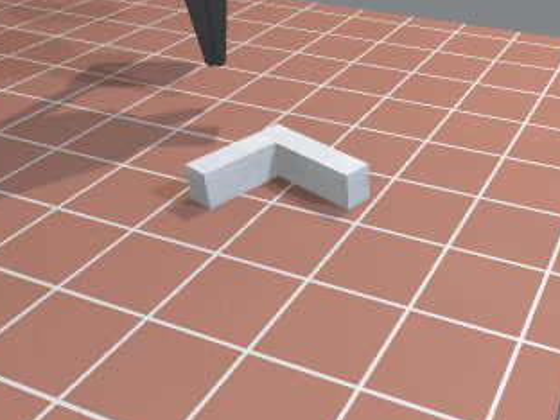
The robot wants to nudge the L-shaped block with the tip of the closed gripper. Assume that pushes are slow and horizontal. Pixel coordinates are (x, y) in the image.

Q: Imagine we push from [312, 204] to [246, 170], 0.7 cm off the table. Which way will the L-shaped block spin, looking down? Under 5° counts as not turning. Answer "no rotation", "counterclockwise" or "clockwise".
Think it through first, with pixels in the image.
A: In the image, it goes mostly left.
The center of mass is at [280, 167]. Projected to the push's height, it's at [281, 173].
The push's line passes below the center of mass.
Pushing left, below the center of mass, turns it clockwise.
Answer: clockwise
